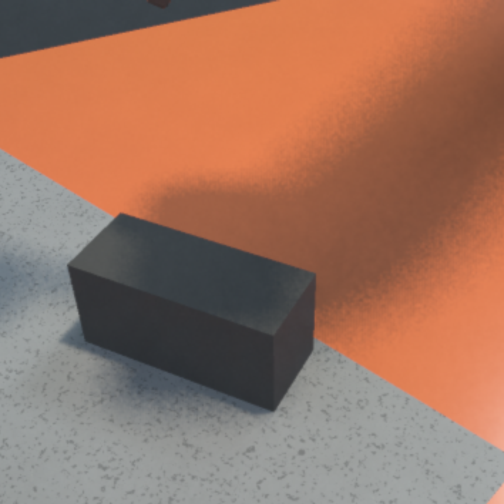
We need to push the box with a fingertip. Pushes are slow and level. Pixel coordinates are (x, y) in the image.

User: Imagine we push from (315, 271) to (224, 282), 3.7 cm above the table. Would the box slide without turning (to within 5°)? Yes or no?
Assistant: No
